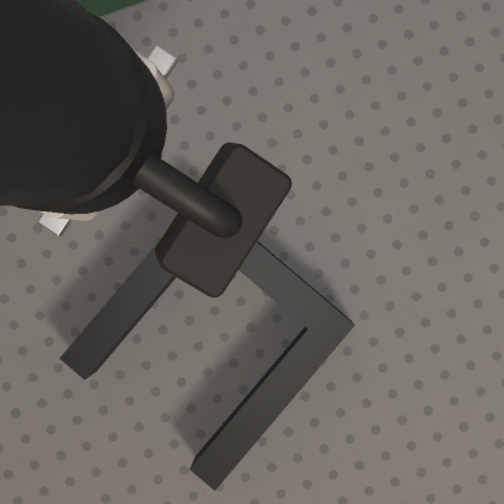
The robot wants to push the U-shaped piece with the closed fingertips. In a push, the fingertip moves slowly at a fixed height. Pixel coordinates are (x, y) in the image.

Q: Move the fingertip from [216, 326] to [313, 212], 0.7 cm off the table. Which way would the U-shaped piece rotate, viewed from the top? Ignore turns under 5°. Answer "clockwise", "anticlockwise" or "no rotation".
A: no rotation
